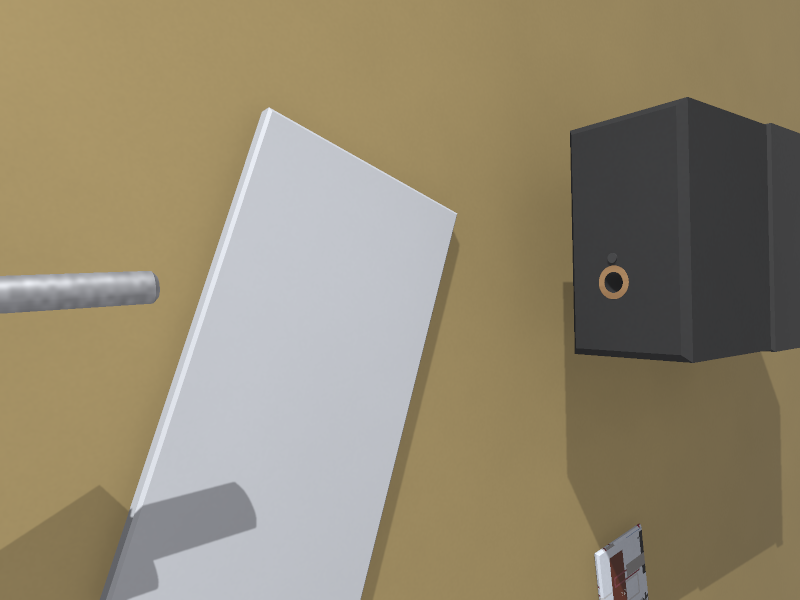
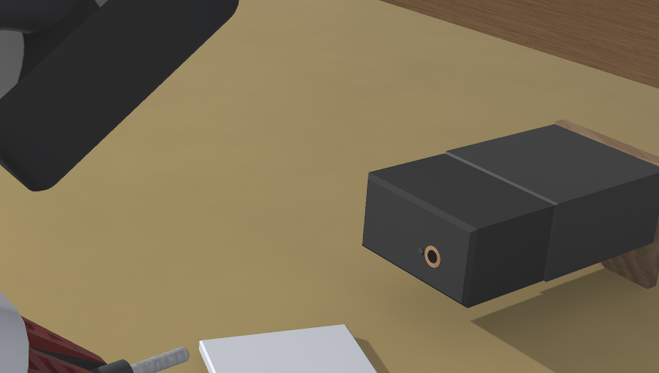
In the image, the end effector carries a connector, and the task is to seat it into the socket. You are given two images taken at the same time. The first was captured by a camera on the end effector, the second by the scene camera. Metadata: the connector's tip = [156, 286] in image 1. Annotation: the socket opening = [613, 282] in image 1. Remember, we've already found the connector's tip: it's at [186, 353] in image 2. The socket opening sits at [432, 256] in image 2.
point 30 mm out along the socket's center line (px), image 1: [511, 283]
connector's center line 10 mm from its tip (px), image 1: [63, 291]
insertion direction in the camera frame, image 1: [0.80, -0.02, 0.60]
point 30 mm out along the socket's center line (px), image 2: [356, 281]
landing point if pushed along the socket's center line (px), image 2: [430, 272]
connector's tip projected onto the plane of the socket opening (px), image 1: [590, 283]
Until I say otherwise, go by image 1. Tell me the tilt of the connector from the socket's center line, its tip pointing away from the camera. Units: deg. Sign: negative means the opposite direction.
0
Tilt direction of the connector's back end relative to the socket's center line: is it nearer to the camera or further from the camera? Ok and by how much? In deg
0 degrees
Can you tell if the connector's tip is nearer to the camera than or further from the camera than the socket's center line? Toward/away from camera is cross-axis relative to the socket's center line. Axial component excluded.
further
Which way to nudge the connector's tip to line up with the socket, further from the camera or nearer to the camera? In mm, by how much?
5 mm nearer
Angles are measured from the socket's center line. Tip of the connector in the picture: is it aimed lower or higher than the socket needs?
higher
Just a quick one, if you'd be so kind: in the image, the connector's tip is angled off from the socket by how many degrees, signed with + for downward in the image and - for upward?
-2°
